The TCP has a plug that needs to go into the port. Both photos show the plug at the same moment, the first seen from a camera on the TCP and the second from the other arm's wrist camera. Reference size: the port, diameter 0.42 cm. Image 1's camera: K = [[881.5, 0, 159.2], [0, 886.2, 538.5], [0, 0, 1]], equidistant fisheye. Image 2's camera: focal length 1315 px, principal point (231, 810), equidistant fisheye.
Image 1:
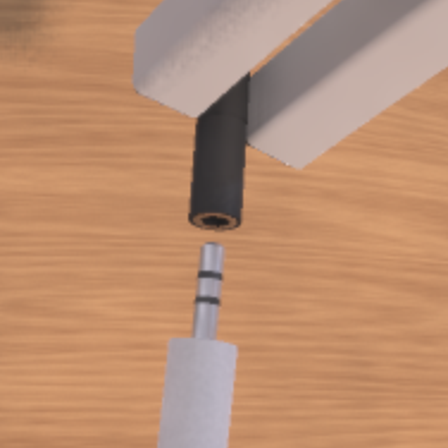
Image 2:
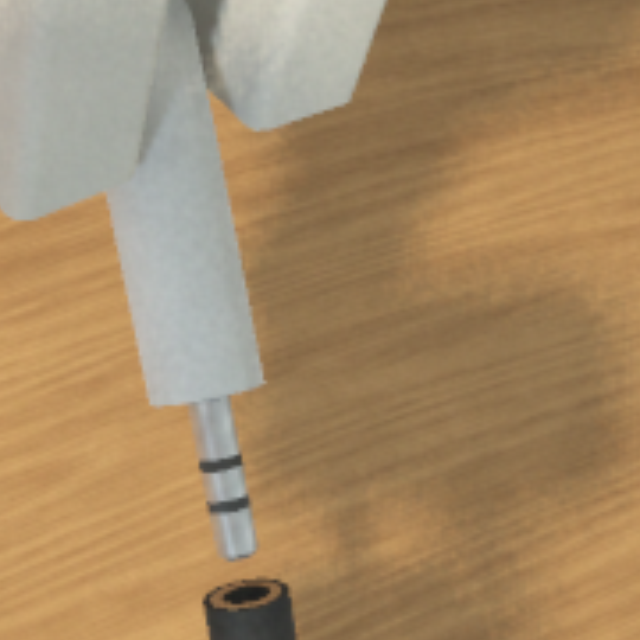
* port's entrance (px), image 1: (215, 221)
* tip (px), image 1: (213, 244)
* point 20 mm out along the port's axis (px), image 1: (205, 360)
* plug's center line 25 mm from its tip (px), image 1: (194, 424)
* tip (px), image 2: (239, 556)
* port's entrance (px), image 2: (245, 594)
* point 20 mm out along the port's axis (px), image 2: (207, 364)
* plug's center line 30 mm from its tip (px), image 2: (168, 200)
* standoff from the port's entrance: 3 mm
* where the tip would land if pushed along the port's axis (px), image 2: (245, 594)
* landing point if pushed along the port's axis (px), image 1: (215, 221)
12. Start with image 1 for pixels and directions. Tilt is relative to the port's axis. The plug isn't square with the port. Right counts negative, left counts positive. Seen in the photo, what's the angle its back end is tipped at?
1.8°
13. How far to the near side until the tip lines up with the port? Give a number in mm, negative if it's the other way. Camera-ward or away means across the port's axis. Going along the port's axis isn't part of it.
0
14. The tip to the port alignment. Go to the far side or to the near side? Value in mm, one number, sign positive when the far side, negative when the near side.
0
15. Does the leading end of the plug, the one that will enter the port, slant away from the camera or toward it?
toward
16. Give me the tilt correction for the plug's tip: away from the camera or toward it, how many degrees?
Away from the camera, 5.5°
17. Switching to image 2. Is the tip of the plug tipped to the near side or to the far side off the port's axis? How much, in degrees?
near side, 5.6 degrees
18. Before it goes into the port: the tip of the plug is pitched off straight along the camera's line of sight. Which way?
Toward the lens
